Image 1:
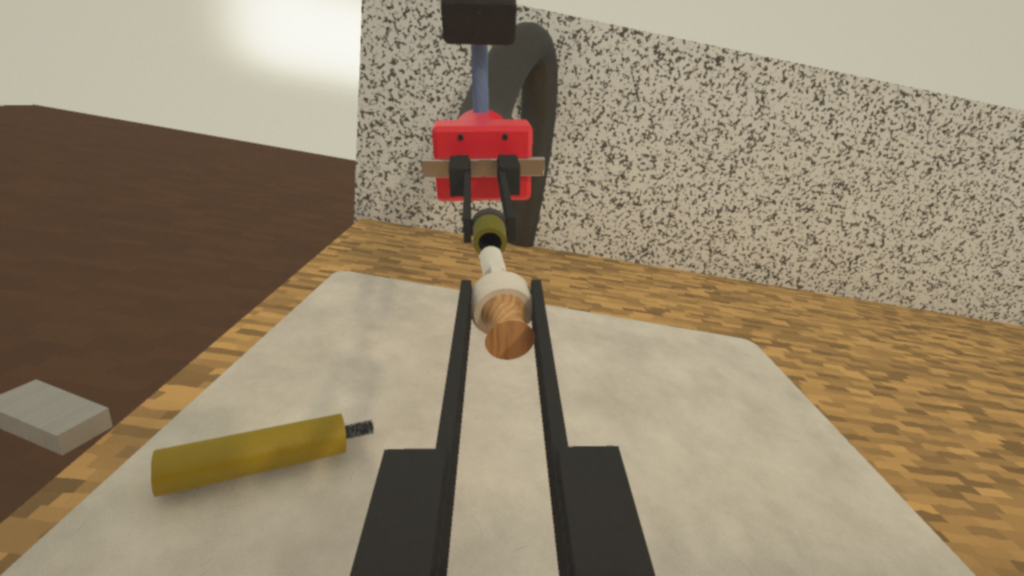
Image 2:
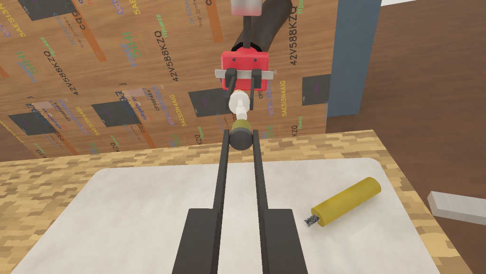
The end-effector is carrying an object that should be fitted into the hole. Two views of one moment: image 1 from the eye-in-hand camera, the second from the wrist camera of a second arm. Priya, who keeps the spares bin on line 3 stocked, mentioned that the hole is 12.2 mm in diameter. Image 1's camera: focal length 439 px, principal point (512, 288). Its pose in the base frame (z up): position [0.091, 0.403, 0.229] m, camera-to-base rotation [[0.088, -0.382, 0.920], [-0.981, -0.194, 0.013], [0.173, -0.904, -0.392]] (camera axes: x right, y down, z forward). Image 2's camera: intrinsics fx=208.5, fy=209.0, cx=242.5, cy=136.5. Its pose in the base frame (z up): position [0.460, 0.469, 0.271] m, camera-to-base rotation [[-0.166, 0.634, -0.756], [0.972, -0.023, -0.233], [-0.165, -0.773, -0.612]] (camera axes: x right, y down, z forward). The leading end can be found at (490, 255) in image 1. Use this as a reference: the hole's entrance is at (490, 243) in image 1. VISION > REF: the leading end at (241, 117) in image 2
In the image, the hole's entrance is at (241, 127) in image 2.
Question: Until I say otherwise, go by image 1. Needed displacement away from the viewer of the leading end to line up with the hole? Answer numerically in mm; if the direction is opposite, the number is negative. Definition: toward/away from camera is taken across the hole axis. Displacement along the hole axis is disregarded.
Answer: 1.5

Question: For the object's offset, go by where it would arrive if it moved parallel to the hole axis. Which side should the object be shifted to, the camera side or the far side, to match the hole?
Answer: The far side, 1.5 mm.

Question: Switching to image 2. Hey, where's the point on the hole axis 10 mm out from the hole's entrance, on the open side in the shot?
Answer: (241, 122)

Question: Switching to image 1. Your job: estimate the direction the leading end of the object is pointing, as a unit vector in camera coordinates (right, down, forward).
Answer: [-0.15, -0.54, 0.83]

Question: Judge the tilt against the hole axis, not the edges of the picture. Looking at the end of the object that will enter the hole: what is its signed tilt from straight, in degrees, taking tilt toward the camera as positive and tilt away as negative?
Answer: 2°

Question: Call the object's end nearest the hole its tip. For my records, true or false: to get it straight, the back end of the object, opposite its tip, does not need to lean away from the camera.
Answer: True

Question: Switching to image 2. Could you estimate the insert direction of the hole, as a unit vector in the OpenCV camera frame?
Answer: [-0.01, 0.52, -0.85]

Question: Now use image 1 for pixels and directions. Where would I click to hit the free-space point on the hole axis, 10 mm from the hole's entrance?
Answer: (490, 251)

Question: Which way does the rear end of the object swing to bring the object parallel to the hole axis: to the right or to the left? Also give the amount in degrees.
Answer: Left, 5°

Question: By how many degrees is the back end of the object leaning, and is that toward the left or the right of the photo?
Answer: 5°, toward the right.

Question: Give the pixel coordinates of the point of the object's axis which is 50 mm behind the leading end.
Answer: (504, 317)

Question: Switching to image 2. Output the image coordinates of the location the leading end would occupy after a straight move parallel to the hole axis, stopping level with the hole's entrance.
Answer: (241, 125)

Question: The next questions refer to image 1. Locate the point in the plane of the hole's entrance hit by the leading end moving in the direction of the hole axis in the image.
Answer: (489, 240)

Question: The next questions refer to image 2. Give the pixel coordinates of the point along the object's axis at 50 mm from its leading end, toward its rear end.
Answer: (239, 100)
